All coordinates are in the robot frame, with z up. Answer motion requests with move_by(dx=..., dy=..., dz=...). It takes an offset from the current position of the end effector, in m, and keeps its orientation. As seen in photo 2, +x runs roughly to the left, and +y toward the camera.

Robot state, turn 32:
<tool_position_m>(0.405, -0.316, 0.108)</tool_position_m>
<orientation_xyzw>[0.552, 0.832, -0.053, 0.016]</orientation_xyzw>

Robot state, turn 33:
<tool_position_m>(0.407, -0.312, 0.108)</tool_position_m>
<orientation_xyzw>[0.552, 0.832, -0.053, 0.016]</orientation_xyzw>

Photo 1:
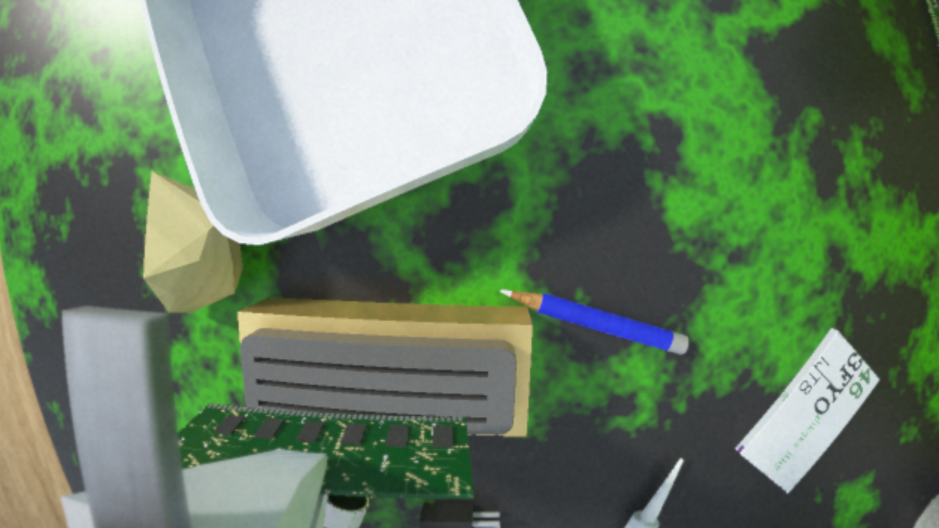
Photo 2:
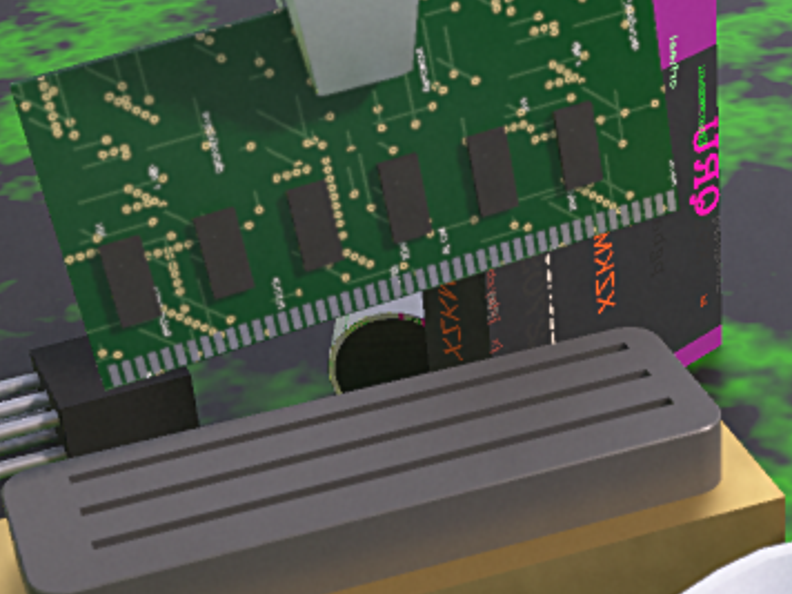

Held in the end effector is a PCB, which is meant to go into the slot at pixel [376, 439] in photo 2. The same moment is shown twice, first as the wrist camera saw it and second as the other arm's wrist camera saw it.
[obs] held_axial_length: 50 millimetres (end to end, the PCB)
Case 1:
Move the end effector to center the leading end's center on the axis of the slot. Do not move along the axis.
move_by(dx=0.006, dy=0.002, dz=0.000)
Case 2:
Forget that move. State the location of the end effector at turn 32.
(0.405, -0.316, 0.108)
